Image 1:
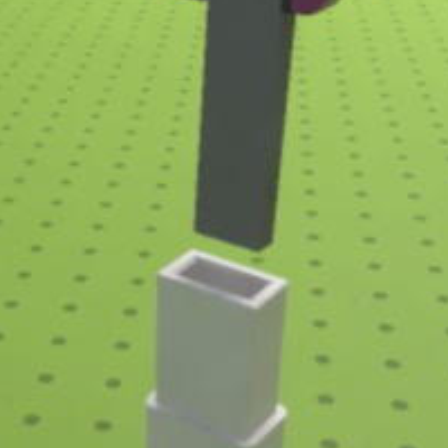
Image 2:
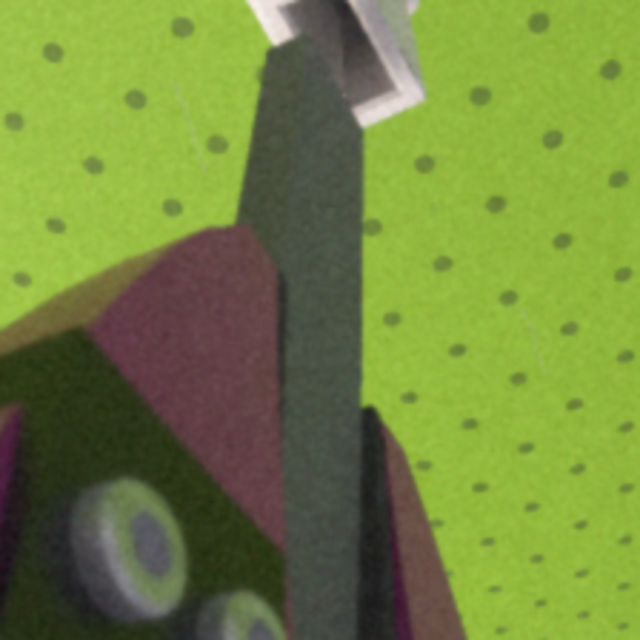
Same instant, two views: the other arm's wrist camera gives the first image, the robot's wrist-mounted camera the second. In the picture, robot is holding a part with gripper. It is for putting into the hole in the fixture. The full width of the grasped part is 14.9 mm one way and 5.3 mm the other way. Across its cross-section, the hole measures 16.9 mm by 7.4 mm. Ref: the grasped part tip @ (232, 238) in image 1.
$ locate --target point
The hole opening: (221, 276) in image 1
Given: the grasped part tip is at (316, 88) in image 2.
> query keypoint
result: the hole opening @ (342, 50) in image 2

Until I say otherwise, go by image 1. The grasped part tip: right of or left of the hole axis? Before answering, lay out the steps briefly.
Tip at (232, 238), hole at (221, 276)
Gap along the axis ≈ 6.9 mm
Pushed straight in, it lands at (230, 269)
Its miss has a component of 9.1 px right
Scale that way ≈ 5.09 px/mm
Offset = 9.1 / 5.09 = 1.8 mm
Final answer: Right

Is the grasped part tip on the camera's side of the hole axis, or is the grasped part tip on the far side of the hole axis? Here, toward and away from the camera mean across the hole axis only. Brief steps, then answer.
Image 1: tip at (232, 238), hole at (221, 276)
Image 2: tip at (316, 88), hole at (342, 50)
Let g be the gap along the axis, d the offset away from image 1's camera, and s the offset to the right in image 1
s ≈ 1.8 mm
In image 1 it looks 7.5 mm out along the axis: 0.87 g + 0.49 d = 7.5
In image 2 it looks -3.3 mm across the axis (right is positive): -0.58 d - 0.82 s = -3.3
Solving: g = 6.8 mm, d = 3.1 mm
Final answer: Far side

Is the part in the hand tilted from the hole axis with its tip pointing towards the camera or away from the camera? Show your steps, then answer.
If it were straight, the part would be seen about 63° from end-on
It's seen about 65° from end-on
Its rear end leans 65 - 63 = 2° away from the camera, so its tip points towards the camera
Final answer: Towards

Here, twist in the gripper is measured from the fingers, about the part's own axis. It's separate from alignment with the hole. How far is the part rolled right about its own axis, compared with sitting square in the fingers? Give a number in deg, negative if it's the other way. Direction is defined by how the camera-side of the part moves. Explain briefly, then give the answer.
Across its tip, its midline runs from (200, 228) to (265, 249)
Square in the fingers, that would run from (200, 228) to (265, 249)
So it's rolled about 0°
Final answer: 0

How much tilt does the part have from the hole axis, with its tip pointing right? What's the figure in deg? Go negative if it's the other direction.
-1
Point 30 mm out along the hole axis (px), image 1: (228, 133)
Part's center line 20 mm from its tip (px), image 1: (240, 142)
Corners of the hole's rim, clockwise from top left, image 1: (175, 271), (195, 257), (268, 281), (248, 297)
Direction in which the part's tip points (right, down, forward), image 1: [0.01, 0.88, 0.48]
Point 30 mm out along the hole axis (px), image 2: (348, 183)
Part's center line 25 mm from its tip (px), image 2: (306, 212)
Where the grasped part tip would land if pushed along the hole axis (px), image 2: (316, 63)

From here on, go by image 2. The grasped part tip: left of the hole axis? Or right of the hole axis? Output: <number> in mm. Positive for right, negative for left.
-3.3
